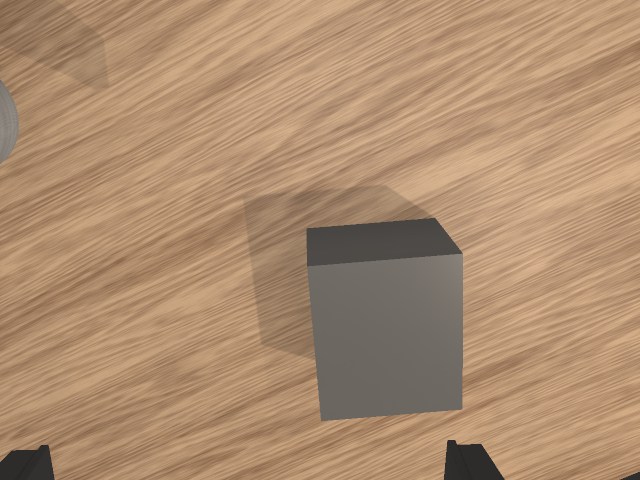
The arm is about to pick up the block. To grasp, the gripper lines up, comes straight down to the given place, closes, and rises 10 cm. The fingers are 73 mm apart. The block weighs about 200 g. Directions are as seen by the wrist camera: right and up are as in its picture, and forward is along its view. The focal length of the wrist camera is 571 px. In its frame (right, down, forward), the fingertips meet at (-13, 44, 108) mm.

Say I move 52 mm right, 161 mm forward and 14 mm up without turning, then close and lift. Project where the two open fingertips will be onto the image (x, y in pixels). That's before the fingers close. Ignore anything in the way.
(326, 305) and (480, 304)

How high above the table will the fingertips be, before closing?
17 mm

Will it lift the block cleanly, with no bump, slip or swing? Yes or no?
No

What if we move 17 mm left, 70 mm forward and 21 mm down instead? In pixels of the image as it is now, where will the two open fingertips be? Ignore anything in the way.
(104, 450) and (339, 447)

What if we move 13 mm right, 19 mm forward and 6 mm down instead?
(156, 466) and (485, 462)

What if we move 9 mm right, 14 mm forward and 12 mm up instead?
(129, 391) and (472, 388)
